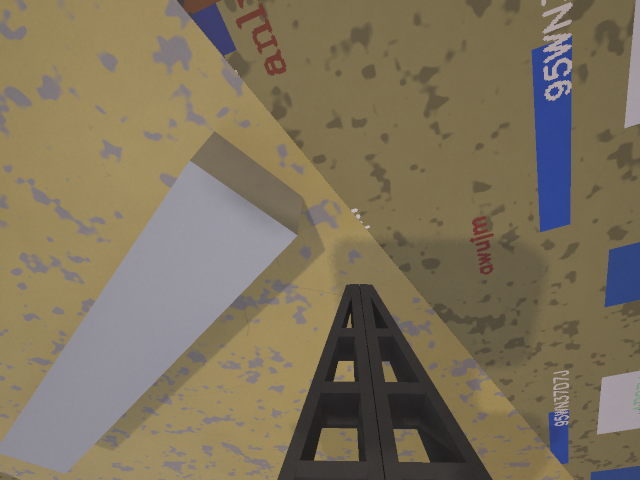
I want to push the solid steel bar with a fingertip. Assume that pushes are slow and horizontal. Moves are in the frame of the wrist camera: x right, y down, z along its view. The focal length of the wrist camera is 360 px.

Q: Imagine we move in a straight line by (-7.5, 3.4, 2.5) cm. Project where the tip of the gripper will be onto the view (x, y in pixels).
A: (142, 374)

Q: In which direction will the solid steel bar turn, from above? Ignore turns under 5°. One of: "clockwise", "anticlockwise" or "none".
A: none
